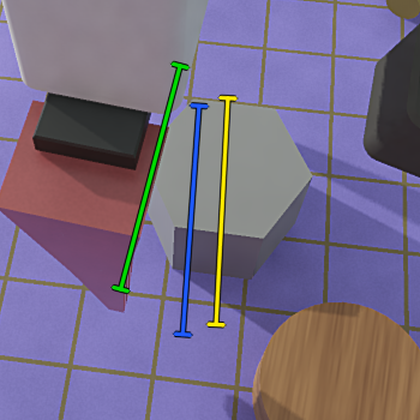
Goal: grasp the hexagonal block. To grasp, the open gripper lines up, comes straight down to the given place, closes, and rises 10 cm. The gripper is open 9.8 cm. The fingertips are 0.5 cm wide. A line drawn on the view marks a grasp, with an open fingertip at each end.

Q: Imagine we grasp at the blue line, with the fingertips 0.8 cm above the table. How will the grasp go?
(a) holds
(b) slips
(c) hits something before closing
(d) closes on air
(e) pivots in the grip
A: a
